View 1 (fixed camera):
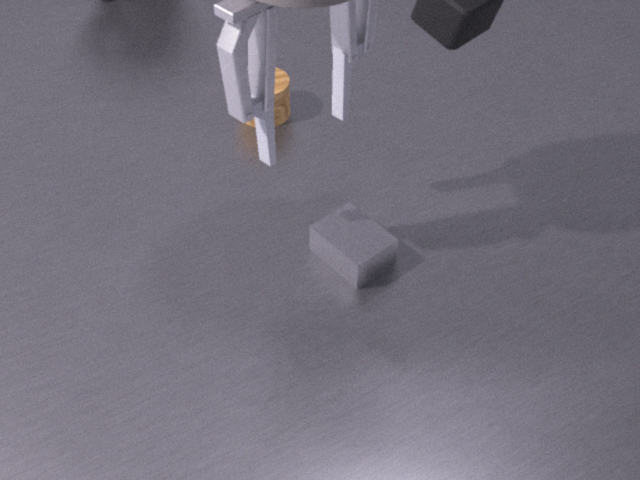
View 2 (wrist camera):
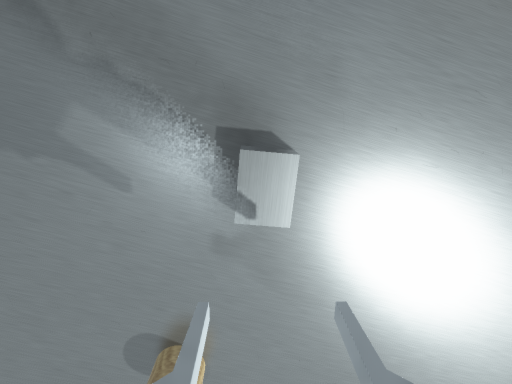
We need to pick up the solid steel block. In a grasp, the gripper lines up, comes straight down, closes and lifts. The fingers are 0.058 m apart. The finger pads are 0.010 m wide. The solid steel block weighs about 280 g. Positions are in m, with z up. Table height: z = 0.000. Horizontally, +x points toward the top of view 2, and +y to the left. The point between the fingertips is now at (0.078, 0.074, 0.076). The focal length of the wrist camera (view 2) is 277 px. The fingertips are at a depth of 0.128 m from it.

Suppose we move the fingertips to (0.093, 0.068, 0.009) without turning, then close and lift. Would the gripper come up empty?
Yes

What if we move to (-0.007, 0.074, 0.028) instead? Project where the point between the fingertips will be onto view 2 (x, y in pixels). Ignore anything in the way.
(265, 365)

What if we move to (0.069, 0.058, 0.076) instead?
(304, 326)
